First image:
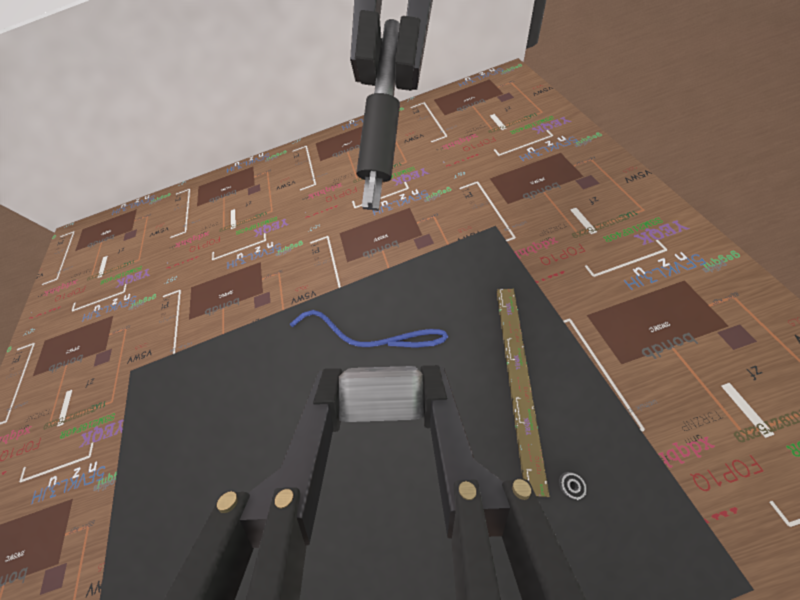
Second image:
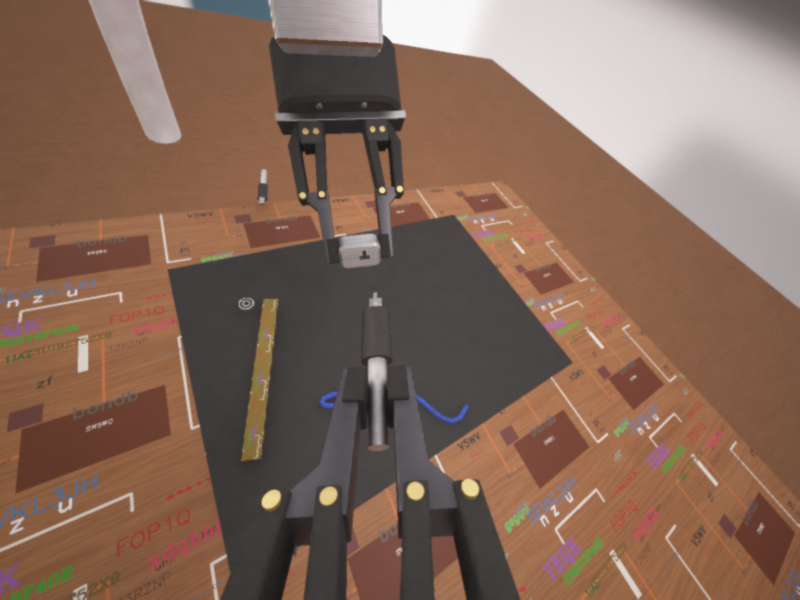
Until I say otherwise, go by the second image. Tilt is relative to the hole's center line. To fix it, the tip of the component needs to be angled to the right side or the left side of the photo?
It needs to be angled to the left side.

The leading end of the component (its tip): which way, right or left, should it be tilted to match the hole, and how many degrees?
Left, 7°

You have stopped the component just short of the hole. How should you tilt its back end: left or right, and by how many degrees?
Right, 7°

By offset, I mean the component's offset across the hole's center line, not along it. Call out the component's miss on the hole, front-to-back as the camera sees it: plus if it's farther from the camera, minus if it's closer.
-9 mm
